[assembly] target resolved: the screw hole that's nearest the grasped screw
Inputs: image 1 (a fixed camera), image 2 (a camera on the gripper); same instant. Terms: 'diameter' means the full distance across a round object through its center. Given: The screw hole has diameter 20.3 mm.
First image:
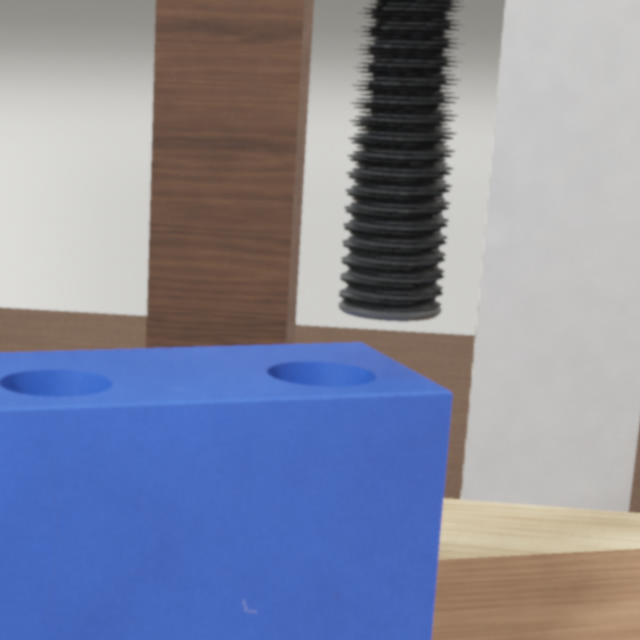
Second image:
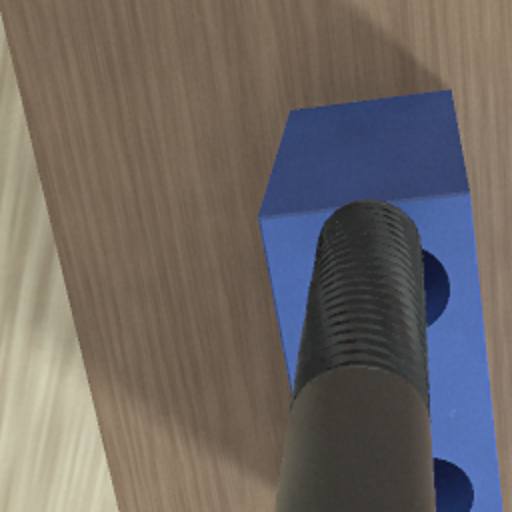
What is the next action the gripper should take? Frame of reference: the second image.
Move the grasped screw 6 mm right and 14 mm to the far side. Then guide it straight in.
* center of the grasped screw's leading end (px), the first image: [389, 311]
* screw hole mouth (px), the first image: [321, 373]
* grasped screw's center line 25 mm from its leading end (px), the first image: [399, 178]
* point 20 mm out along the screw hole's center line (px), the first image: [327, 267]
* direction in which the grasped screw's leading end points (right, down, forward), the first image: [-0.03, 0.96, 0.27]
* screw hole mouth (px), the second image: [399, 290]
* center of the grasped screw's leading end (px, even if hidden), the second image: [369, 246]
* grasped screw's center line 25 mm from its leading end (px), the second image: [366, 304]
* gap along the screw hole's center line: 11 mm
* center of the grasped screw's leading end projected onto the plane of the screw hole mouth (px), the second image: [370, 225]
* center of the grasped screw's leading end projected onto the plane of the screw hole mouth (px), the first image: [385, 366]
